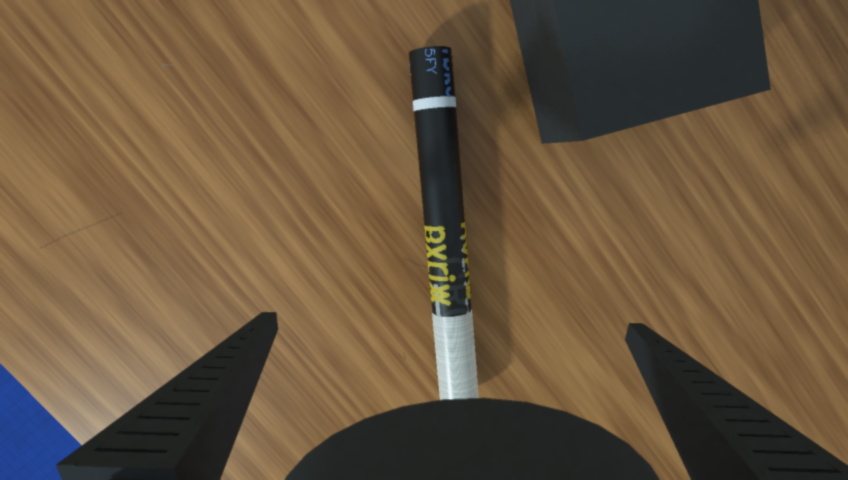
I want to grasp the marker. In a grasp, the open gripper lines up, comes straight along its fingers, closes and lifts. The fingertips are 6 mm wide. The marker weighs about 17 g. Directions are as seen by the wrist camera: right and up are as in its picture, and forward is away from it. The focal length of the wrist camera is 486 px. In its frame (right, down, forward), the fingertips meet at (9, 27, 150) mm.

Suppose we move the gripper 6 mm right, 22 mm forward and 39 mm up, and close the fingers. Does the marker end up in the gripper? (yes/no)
no
